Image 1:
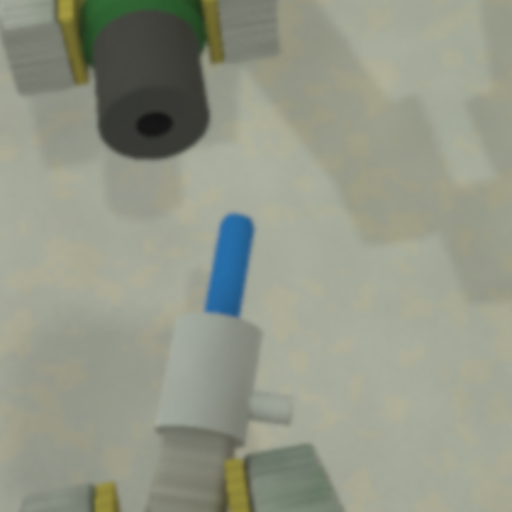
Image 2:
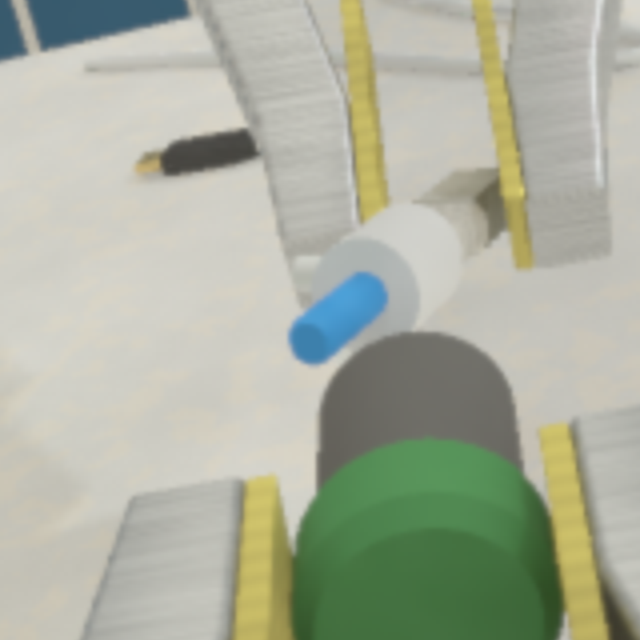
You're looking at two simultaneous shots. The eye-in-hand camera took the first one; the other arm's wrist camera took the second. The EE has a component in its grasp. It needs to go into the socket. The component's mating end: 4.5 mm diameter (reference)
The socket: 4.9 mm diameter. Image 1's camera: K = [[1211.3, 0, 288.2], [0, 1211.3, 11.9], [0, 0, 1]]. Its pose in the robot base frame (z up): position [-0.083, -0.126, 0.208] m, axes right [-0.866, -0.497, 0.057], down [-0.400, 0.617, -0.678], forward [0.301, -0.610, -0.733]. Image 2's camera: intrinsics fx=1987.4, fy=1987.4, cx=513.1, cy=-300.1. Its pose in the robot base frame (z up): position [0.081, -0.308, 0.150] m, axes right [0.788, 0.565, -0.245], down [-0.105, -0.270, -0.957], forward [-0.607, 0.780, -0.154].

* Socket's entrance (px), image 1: [154, 125]
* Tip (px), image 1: [238, 218]
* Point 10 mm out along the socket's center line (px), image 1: [161, 181]
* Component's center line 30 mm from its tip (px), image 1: [195, 462]
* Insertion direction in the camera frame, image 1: [-0.17, -0.67, 0.73]
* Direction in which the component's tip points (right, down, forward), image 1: [0.15, -0.85, 0.51]
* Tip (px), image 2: [307, 343]
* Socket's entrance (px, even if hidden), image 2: [417, 417]
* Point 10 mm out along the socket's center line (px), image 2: [412, 346]
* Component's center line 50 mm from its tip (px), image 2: [479, 200]
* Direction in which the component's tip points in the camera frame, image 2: [-0.28, 0.00, -0.96]
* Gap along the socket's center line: 16.5 mm
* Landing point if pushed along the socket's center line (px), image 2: [303, 459]
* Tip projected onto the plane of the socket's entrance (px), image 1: [222, 123]

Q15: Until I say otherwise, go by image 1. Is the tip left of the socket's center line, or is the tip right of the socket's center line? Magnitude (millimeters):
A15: Right, 9.2 mm

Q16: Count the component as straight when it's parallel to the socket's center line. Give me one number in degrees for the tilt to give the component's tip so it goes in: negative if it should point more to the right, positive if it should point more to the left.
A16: +18°

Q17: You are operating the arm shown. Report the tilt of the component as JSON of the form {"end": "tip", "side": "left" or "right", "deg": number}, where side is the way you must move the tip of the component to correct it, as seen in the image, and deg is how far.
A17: {"end": "tip", "side": "left", "deg": 18}

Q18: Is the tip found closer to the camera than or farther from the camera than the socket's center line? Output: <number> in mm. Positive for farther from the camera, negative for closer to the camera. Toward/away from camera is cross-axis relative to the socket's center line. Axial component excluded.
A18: 1.8

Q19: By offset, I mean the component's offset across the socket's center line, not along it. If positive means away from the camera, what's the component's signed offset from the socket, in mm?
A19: +1.8 mm

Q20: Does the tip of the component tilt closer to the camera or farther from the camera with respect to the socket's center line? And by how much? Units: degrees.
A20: Closer, 17°
